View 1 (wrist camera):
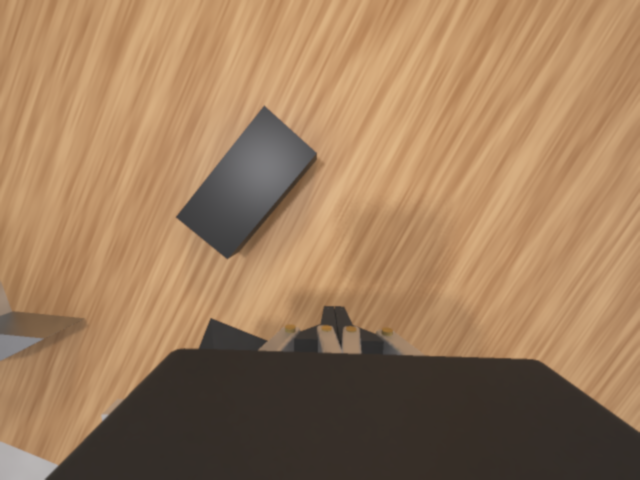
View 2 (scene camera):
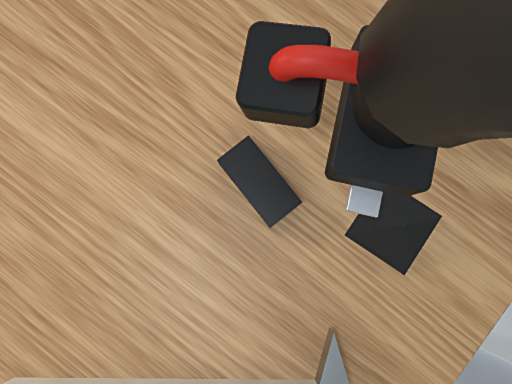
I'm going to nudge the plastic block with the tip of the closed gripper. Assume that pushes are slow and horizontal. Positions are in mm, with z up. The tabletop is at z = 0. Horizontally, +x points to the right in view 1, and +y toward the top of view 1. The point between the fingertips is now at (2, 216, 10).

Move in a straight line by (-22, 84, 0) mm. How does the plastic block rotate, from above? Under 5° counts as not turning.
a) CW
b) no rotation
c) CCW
c

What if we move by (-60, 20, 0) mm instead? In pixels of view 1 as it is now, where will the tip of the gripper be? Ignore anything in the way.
(220, 281)

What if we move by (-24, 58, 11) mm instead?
(284, 209)

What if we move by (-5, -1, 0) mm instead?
(324, 317)
